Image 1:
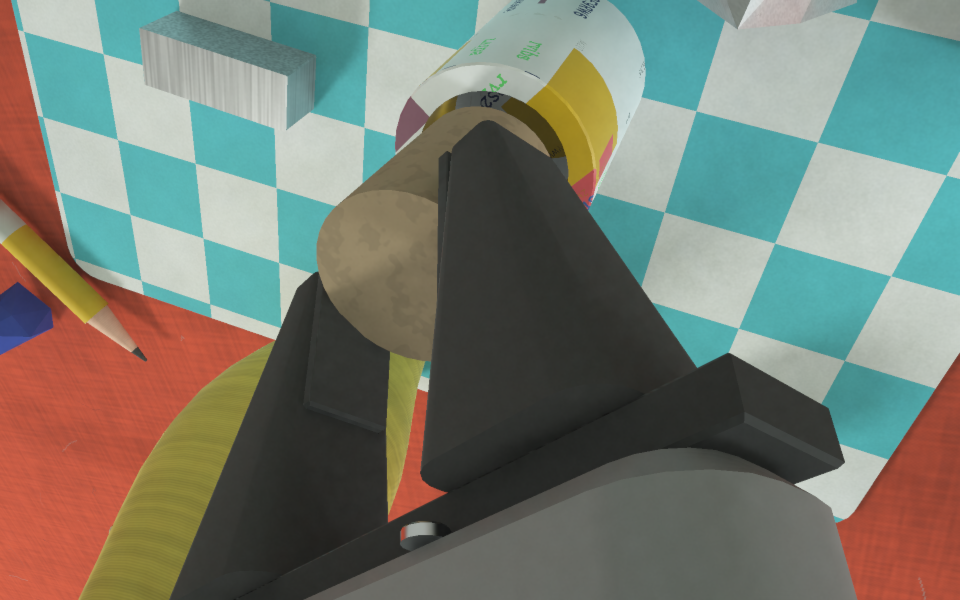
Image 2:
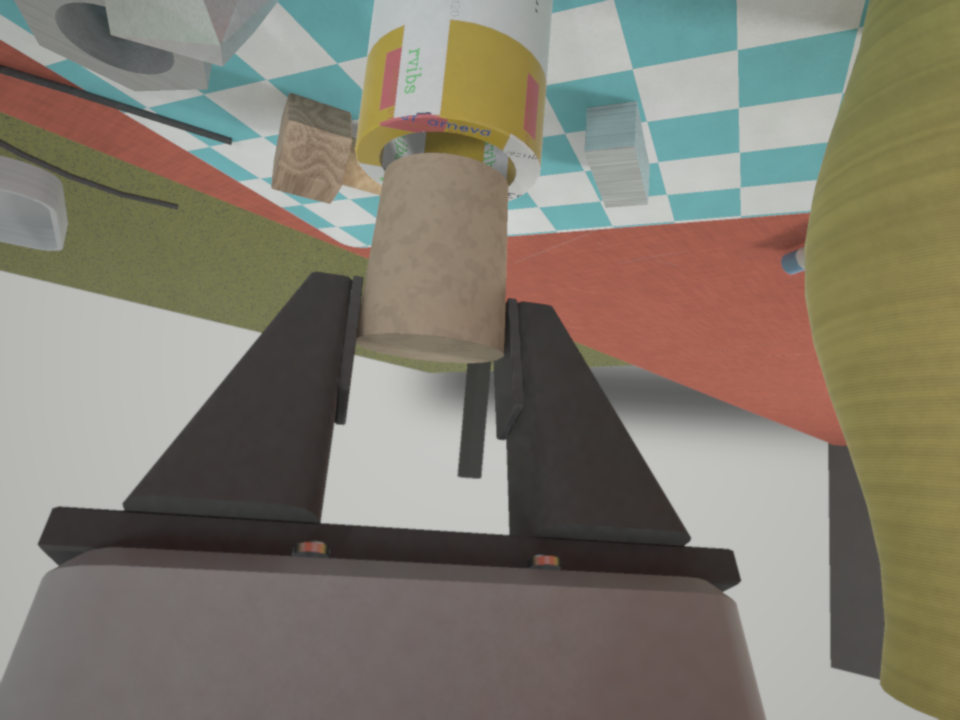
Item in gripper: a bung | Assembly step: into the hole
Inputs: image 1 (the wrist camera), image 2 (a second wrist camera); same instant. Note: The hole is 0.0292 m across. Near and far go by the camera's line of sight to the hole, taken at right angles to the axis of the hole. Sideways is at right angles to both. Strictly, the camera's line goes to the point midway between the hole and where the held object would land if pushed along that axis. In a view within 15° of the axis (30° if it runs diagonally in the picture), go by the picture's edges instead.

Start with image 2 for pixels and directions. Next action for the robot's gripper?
It's lined up and straight, so push it straight in.
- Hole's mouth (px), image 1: (491, 167)
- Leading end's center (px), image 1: (485, 175)
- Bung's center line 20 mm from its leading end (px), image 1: (445, 229)
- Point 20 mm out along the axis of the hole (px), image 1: (453, 219)
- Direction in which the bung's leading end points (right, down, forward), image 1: [0.33, -0.55, 0.76]
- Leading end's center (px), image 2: (446, 184)
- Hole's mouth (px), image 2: (448, 168)
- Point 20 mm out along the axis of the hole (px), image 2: (439, 258)
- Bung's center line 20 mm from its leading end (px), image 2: (437, 275)
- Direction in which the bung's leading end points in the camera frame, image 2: [0.08, -0.98, 0.16]
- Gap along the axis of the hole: 3.6 mm
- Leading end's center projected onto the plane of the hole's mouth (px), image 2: (448, 168)
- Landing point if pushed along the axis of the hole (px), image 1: (491, 167)
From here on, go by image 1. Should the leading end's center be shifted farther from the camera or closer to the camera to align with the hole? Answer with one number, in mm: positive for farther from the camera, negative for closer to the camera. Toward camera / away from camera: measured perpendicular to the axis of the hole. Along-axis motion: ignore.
0.0
